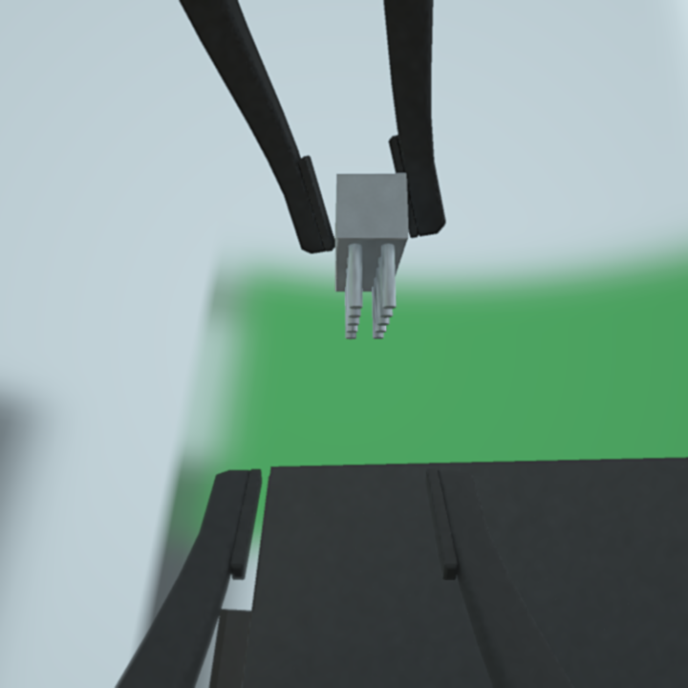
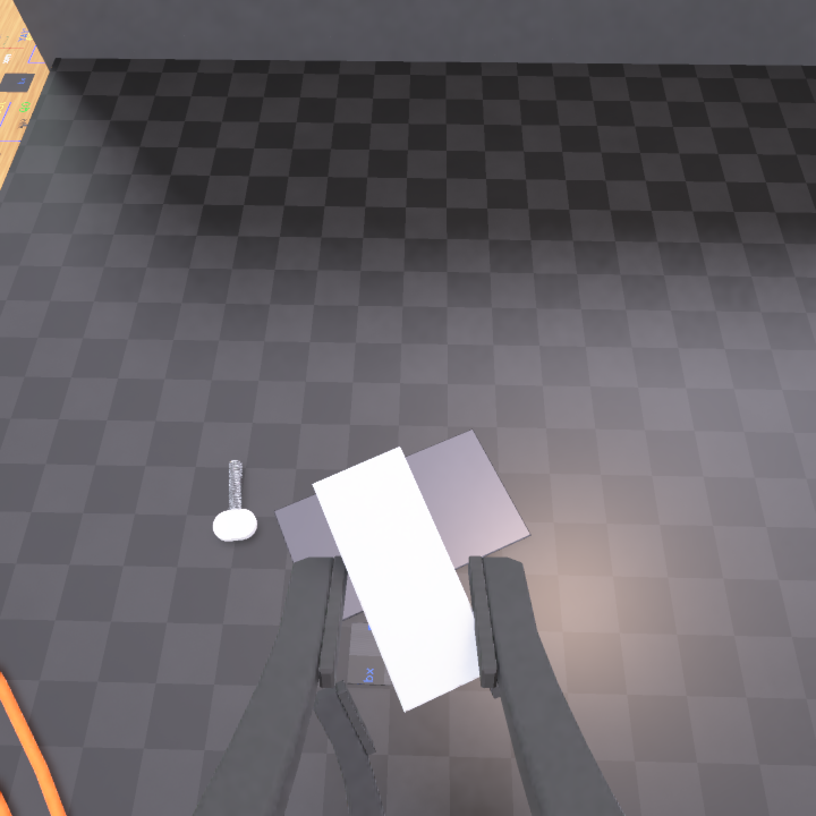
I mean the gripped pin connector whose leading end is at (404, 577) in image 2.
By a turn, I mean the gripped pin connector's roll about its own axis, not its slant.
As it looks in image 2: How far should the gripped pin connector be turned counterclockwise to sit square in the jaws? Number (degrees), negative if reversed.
-24
